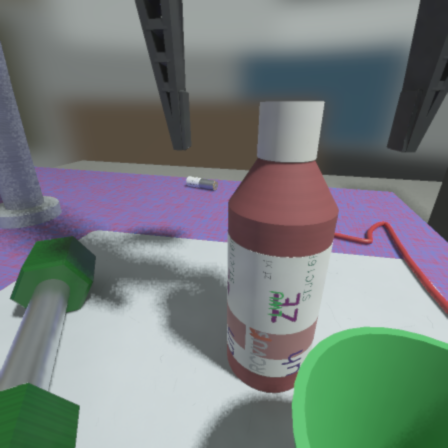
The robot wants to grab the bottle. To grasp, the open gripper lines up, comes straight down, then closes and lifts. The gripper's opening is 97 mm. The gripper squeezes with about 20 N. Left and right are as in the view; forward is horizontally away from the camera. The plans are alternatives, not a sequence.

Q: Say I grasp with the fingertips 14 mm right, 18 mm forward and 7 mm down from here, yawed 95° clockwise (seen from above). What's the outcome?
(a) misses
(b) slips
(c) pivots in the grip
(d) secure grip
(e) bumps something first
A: b

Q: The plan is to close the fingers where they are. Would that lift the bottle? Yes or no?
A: Yes

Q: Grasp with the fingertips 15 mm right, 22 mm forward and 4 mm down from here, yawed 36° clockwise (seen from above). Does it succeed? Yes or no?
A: No

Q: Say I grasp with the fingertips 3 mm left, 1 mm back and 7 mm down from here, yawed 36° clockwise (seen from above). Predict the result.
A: It's held firmly, and lifts cleanly.

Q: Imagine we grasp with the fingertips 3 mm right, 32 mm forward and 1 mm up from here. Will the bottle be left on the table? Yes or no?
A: Yes

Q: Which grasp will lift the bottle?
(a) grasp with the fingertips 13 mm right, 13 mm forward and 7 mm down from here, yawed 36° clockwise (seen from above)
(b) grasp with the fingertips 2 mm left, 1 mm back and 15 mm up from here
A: (b)

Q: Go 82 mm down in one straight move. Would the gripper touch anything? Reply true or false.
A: false

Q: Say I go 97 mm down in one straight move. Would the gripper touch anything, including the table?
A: Yes

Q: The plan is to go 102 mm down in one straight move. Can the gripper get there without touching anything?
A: No.
